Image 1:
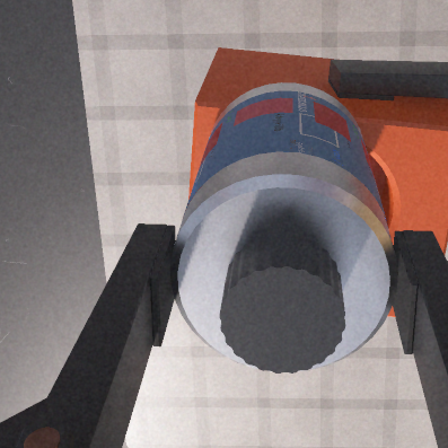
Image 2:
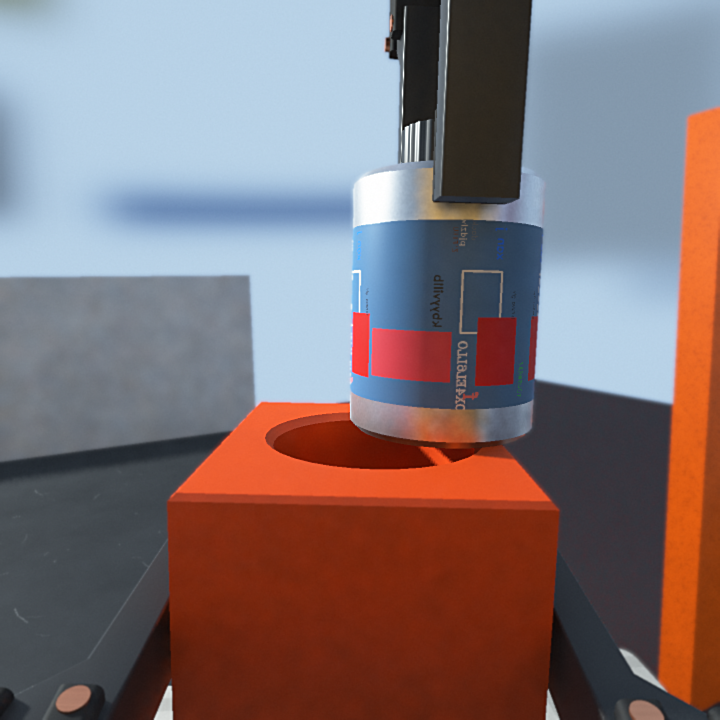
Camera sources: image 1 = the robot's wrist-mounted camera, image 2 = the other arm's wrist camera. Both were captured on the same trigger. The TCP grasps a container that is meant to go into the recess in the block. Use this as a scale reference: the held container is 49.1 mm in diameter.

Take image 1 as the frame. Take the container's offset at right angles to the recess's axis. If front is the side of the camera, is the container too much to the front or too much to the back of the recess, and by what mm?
Too much to the front, 19.4 mm.
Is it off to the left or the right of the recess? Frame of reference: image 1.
left
